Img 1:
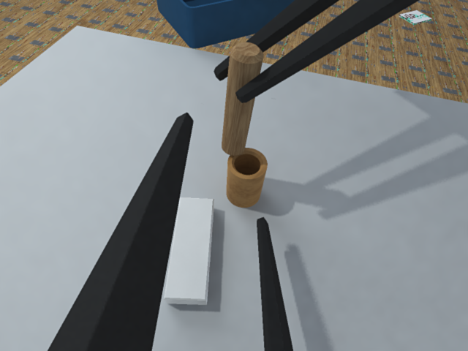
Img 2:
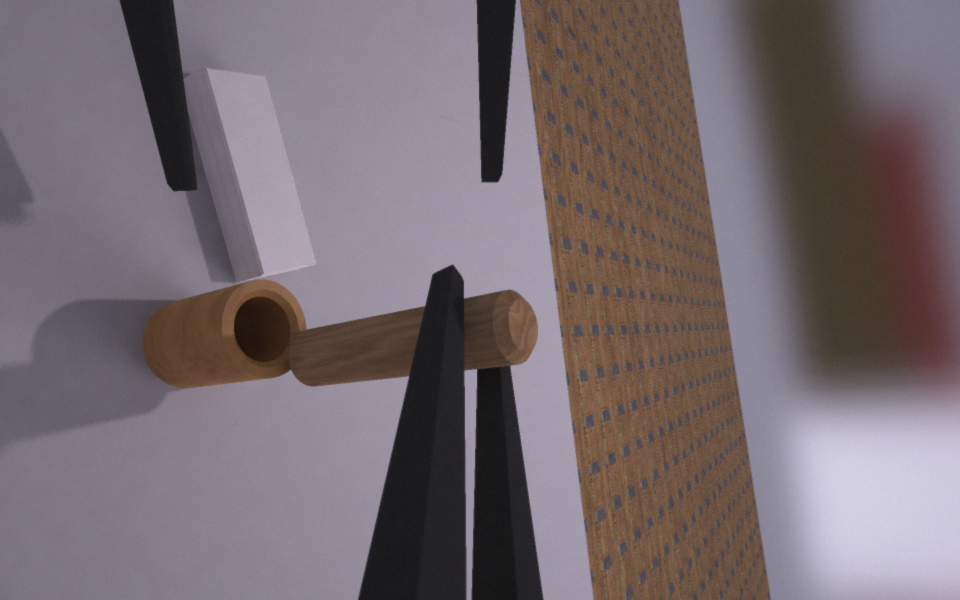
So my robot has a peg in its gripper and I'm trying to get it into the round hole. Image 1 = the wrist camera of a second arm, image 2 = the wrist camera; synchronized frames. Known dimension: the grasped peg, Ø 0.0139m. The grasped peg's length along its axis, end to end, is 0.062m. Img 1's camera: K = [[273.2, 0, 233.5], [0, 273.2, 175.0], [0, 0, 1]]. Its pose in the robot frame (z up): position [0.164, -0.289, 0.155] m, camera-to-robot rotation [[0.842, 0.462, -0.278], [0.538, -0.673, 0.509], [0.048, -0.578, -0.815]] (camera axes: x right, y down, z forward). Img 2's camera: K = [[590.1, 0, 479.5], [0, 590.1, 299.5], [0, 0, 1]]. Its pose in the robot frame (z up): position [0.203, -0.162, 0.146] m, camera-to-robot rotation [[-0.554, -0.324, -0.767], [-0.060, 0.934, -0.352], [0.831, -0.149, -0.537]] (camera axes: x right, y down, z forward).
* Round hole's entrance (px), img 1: [247, 162]
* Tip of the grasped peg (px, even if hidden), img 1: [232, 148]
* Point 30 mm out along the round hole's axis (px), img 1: [253, 124]
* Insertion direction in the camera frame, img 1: [-0.05, 0.58, 0.81]
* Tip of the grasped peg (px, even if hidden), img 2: [307, 358]
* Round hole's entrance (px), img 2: [267, 328]
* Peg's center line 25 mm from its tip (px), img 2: [380, 347]
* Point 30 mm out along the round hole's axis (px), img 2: [361, 310]
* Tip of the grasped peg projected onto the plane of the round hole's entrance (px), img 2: [306, 358]
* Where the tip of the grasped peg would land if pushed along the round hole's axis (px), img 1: [232, 148]
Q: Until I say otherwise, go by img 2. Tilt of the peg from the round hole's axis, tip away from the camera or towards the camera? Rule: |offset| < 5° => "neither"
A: neither
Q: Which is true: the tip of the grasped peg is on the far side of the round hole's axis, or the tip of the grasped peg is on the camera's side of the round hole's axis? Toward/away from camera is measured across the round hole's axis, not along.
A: Far side
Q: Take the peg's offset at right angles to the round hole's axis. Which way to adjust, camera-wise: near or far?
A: Near.
